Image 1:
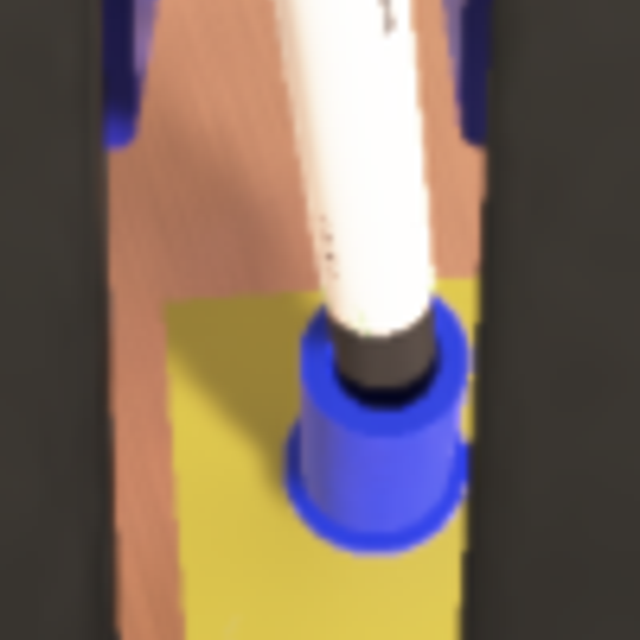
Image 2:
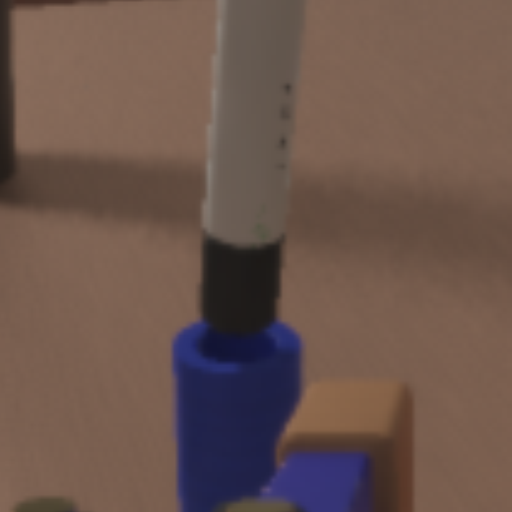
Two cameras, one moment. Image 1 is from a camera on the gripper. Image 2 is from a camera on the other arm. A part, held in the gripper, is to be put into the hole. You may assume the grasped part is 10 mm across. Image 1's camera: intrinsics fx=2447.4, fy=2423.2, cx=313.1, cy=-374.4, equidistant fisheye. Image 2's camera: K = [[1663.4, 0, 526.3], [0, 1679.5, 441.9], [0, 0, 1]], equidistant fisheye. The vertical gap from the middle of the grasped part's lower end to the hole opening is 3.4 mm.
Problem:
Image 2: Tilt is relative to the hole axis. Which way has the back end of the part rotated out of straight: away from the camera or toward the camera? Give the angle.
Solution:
Toward the camera, 7°

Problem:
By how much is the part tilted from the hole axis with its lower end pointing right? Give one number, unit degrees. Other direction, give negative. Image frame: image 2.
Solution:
-4

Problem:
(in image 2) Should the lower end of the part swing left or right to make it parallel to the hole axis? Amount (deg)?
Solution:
4° right
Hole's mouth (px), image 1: [384, 357]
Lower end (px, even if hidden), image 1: [384, 345]
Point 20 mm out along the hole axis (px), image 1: [390, 288]
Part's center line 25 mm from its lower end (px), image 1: [369, 226]
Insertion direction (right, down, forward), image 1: [0.00, 0.58, 0.81]
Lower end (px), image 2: [238, 319]
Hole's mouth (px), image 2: [237, 343]
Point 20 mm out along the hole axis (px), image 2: [236, 195]
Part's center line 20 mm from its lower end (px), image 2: [248, 177]
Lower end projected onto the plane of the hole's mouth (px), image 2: [238, 343]
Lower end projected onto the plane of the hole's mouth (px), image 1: [383, 356]
